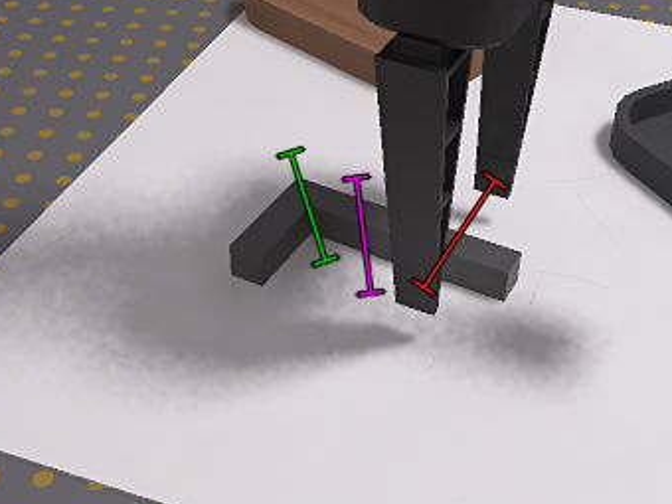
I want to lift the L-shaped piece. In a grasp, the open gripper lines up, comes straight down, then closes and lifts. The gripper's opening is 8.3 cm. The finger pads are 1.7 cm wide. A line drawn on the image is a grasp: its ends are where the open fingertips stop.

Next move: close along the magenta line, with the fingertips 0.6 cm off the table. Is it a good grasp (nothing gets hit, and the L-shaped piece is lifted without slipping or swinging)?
Yes
